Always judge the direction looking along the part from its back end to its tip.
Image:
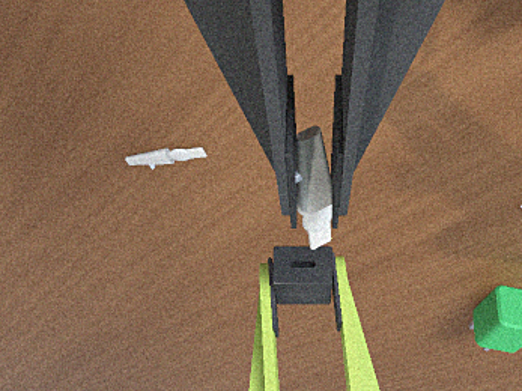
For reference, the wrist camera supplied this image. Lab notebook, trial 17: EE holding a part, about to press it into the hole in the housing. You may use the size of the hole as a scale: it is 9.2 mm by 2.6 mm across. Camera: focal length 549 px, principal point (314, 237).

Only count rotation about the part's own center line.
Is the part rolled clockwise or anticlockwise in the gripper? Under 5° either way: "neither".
Anticlockwise
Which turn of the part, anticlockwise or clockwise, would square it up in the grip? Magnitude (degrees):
29° clockwise
